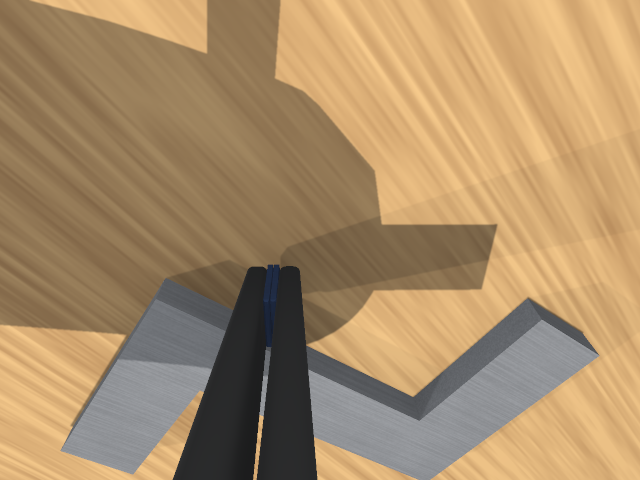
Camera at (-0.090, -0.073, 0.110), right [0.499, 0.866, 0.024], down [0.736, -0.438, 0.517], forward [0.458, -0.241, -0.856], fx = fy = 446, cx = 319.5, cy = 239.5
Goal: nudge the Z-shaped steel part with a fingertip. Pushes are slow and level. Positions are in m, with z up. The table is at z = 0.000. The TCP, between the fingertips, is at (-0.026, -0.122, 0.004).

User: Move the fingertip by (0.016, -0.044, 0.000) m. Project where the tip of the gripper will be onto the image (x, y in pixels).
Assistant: (189, 374)

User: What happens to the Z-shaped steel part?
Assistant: It slides, and turns counterclockwise by about 25° (seen from above).

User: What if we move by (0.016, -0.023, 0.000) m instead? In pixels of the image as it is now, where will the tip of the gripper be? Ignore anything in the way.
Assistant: (243, 350)

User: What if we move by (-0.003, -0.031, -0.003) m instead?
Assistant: (186, 314)
